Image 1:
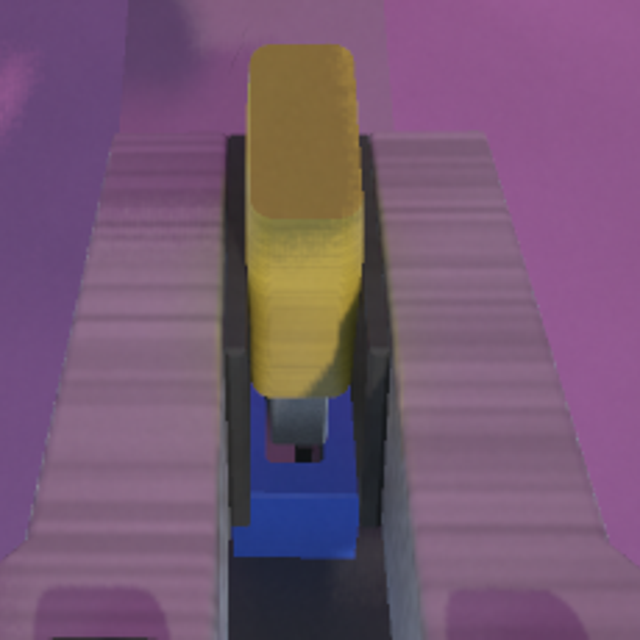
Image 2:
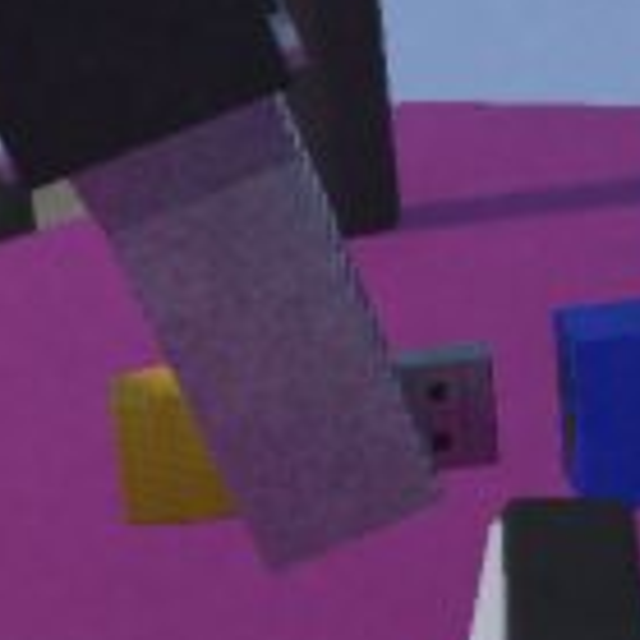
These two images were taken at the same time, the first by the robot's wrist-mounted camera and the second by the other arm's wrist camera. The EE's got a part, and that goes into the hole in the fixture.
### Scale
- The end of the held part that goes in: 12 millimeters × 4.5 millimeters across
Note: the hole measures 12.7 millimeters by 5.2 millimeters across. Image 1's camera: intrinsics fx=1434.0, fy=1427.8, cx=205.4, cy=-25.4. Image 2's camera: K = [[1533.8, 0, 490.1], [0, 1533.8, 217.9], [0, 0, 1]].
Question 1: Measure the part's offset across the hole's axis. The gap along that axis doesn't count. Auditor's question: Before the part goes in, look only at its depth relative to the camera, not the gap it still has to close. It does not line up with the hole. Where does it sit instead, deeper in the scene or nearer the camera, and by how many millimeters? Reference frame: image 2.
Nearer the camera, 0.6 mm
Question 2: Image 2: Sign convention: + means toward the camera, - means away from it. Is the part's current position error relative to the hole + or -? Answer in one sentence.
The error is +.
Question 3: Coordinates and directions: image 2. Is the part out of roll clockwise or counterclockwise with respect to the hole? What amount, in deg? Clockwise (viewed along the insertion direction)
0 degrees
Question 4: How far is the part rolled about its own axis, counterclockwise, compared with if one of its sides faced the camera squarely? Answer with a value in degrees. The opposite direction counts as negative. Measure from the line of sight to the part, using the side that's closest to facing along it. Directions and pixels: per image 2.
-21
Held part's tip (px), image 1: (297, 377)
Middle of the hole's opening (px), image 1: (293, 394)
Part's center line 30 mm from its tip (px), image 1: (302, 187)
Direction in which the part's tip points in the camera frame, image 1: [0.04, 0.66, 0.75]
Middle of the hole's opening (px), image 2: (569, 411)
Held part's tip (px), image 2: (491, 401)
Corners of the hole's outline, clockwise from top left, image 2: (559, 345), (571, 361), (578, 478), (567, 459)
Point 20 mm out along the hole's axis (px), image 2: (377, 437)
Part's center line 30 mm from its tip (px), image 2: (195, 441)
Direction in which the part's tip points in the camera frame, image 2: [0.98, -0.11, 0.15]
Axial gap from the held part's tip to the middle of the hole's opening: 8.0 mm
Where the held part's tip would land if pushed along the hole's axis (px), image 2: (567, 391)
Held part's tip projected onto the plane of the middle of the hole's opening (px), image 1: (296, 416)
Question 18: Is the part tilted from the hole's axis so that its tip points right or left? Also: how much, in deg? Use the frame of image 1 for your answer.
0 degrees
